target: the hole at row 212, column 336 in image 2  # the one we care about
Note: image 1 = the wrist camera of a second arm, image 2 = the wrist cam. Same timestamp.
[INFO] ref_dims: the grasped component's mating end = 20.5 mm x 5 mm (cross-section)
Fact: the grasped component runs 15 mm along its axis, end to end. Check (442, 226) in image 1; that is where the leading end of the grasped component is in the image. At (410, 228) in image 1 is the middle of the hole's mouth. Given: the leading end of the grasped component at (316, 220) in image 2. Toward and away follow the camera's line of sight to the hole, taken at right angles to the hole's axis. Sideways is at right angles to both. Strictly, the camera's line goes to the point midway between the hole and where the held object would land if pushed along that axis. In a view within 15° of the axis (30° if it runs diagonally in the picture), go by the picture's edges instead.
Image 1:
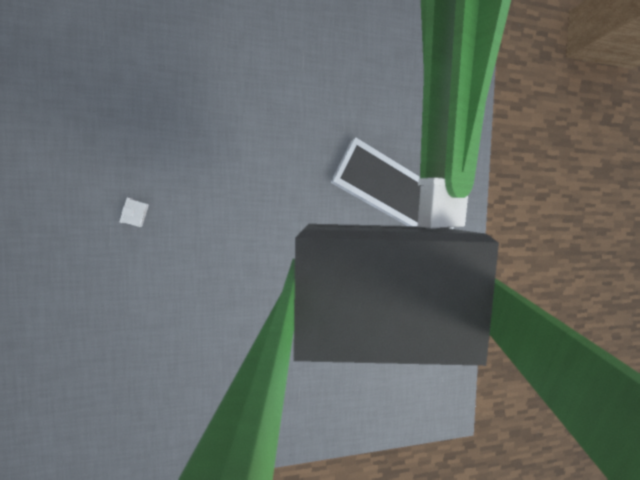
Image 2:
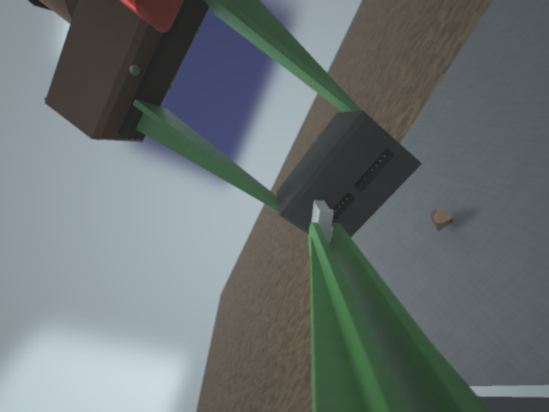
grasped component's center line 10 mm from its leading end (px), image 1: (444, 197)
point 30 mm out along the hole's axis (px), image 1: (416, 141)
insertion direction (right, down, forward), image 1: [-0.02, 0.99, 0.11]
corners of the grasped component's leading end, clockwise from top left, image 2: (313, 199), (324, 200), (319, 239), (309, 239)
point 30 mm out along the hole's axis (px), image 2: (361, 246)
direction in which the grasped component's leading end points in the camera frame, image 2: [0.01, -0.35, 0.94]
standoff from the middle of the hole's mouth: 1.0 mm
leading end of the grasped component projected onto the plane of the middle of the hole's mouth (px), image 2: (316, 219)
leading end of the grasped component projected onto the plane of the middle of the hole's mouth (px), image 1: (441, 229)
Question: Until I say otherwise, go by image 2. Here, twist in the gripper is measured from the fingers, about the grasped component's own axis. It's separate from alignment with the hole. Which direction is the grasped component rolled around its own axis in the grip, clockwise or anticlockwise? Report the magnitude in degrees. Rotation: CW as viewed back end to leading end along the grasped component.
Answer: 0.0°
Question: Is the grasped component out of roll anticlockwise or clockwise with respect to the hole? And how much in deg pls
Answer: anticlockwise, 33.7°
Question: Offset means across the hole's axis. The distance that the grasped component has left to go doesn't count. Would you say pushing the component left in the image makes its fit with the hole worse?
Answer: Yes
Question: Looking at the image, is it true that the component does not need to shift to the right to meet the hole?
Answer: No
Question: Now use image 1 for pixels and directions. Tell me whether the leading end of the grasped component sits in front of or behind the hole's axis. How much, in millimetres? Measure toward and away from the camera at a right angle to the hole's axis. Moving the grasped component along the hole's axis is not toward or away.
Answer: in front, 1.7 mm
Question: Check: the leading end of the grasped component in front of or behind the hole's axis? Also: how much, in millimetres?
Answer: in front, 1.7 mm
